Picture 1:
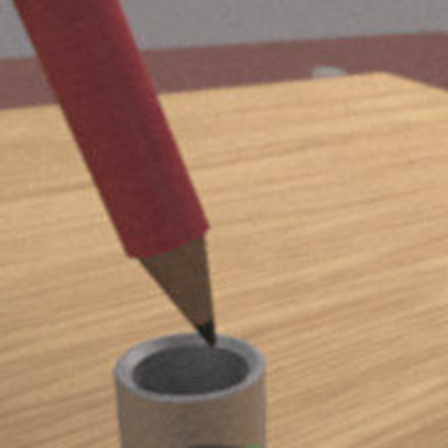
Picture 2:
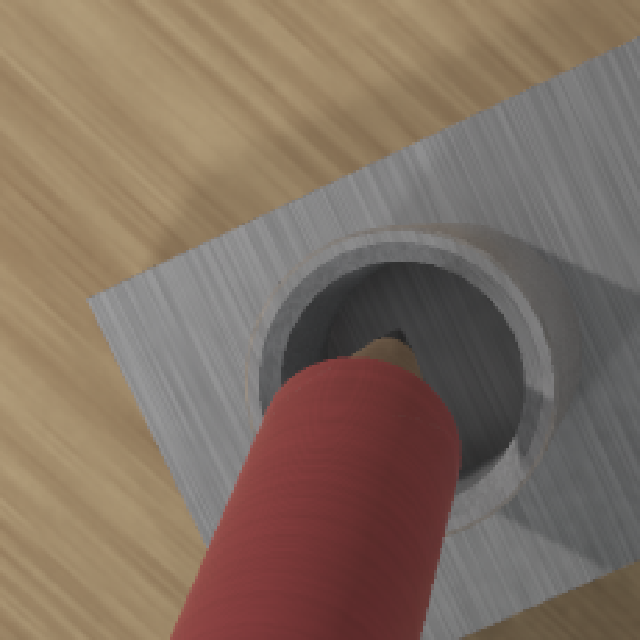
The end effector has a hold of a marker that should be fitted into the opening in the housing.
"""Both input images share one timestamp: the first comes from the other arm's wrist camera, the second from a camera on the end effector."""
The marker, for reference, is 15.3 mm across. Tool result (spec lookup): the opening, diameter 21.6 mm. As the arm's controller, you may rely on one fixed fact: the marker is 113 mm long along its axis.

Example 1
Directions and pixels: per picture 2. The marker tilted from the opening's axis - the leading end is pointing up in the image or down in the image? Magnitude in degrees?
up, 20 degrees
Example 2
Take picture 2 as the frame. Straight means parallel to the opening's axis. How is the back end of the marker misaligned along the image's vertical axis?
Tilted down
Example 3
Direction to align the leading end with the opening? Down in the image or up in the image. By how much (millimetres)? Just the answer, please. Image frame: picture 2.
down, 4 mm
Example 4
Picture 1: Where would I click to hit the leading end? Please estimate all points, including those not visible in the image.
[213, 344]
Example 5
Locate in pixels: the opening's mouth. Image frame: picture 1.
[191, 363]
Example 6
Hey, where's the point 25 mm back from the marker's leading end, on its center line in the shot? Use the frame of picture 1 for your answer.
[160, 220]
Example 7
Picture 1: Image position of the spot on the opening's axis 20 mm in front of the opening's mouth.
[185, 265]
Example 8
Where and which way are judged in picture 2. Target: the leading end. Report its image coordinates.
[397, 338]
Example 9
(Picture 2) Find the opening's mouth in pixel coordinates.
[399, 386]
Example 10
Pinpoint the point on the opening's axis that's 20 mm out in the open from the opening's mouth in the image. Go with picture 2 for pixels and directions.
[367, 407]
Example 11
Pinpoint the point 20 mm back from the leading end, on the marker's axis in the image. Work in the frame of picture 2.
[363, 442]
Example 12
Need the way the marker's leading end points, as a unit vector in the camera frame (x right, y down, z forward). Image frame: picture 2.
[0.07, -0.50, 0.86]
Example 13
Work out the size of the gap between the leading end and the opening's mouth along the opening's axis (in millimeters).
5 mm
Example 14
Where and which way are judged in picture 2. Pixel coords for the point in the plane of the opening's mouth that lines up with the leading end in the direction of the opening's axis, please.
[404, 335]
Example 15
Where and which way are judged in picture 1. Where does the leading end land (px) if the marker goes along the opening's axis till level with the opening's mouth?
[214, 366]
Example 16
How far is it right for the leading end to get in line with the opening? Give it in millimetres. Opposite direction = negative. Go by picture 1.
-4
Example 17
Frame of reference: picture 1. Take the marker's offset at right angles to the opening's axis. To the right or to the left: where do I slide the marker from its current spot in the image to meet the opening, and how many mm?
To the left, 4 mm
